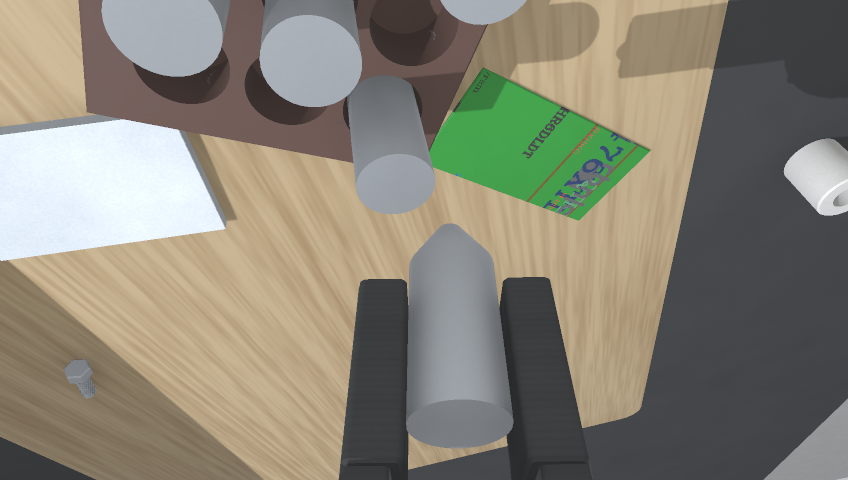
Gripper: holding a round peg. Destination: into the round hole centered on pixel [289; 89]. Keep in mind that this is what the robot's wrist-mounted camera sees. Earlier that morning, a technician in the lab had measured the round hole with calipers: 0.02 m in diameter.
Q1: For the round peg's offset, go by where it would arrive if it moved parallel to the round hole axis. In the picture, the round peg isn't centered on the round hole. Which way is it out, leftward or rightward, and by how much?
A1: Rightward, 32 mm
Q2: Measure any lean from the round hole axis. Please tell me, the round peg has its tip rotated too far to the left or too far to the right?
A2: Too far to the right.
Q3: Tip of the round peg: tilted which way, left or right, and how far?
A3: 8° to the right
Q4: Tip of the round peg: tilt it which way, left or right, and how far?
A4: 8° to the left
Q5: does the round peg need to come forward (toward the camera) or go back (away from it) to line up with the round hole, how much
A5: forward, 16 mm
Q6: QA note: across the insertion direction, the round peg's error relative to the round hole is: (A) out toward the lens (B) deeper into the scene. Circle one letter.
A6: B
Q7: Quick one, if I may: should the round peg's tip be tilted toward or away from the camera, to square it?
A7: Toward
